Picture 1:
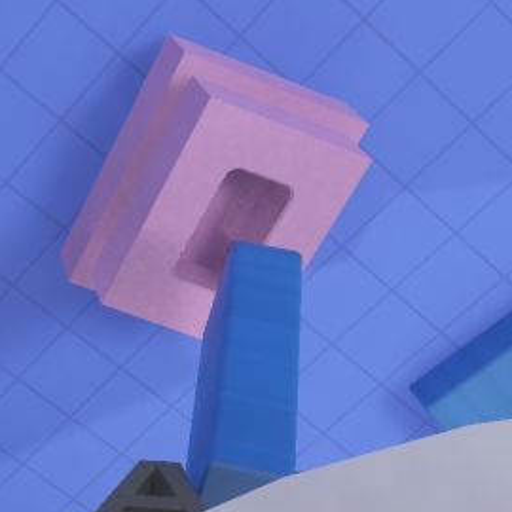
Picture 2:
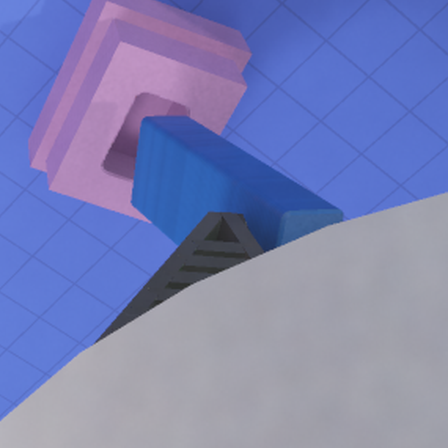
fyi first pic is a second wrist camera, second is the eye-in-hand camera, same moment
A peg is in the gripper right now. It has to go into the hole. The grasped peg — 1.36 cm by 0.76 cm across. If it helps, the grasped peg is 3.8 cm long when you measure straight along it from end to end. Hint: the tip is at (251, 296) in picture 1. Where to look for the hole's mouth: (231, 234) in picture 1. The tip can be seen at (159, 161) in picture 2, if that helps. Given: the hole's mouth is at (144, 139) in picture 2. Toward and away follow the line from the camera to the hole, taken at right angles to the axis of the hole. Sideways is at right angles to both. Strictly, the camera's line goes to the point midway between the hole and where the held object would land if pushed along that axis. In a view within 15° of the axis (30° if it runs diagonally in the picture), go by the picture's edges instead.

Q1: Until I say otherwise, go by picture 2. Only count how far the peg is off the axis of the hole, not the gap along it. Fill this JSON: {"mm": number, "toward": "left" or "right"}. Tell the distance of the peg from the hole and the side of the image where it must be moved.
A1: {"mm": 1.1, "toward": "left"}
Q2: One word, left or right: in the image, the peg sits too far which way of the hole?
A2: right
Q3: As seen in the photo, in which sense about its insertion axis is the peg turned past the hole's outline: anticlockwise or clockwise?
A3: anticlockwise
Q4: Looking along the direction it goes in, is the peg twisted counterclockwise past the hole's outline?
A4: Yes.
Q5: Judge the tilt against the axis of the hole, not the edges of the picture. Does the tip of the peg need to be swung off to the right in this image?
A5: Yes.
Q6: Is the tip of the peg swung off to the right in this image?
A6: No.
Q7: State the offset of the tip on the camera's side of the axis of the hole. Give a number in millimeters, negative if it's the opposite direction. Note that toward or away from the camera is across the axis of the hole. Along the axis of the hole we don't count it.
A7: 2.4
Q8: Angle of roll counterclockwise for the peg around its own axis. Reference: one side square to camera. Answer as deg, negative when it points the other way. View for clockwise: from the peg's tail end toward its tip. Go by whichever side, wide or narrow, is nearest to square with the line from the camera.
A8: 34
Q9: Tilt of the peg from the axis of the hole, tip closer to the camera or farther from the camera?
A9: farther
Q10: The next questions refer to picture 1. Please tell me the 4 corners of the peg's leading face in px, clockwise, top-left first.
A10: (233, 237), (305, 250), (267, 351), (201, 338)
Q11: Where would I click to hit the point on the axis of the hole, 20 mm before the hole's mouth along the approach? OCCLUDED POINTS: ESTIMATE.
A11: (279, 305)
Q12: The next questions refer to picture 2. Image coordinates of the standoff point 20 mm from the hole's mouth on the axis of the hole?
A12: (164, 208)
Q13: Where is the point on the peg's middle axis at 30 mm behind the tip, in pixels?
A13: (268, 241)
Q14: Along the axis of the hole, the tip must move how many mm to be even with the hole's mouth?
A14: 11.6 mm
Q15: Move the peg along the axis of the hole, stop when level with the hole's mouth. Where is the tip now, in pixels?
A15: (148, 124)
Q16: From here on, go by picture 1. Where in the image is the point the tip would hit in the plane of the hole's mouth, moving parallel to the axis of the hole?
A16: (225, 256)
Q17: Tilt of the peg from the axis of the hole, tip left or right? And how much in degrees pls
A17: right, 15°
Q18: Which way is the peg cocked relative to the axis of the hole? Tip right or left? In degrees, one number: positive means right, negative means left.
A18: 15
